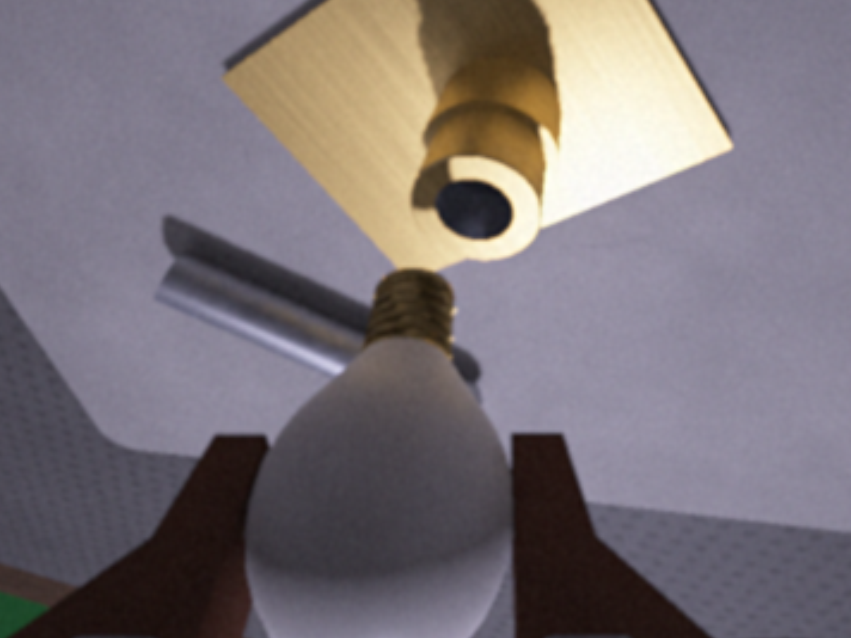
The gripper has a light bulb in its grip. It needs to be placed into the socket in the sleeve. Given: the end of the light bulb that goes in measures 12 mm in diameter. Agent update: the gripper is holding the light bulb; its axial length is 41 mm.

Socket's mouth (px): (474, 210)
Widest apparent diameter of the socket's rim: 82 px
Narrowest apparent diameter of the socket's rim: 62 px
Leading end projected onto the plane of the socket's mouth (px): (434, 237)
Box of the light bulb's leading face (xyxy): [375, 265, 454, 320]
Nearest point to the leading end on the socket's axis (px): (459, 267)
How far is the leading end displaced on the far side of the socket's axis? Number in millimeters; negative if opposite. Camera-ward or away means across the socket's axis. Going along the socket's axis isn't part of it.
+7.9
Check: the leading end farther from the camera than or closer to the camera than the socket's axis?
Farther
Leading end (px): (415, 294)
